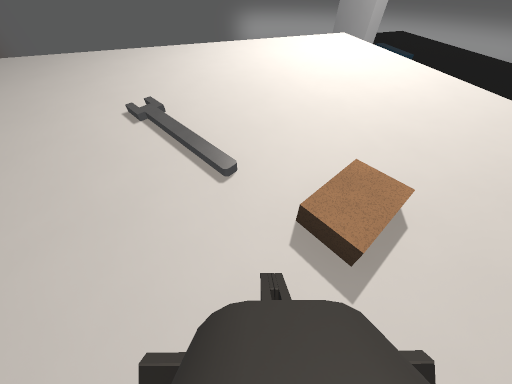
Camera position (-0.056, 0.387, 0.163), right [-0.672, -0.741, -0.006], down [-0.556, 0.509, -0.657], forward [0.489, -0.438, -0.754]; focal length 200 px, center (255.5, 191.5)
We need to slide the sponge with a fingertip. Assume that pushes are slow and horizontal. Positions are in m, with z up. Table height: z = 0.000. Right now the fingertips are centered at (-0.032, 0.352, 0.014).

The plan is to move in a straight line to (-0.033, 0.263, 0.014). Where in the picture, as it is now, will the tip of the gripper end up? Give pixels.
(342, 216)

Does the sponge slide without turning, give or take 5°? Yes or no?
Yes

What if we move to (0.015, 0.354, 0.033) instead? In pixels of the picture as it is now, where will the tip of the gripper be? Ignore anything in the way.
(224, 231)

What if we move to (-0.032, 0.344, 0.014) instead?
(278, 279)
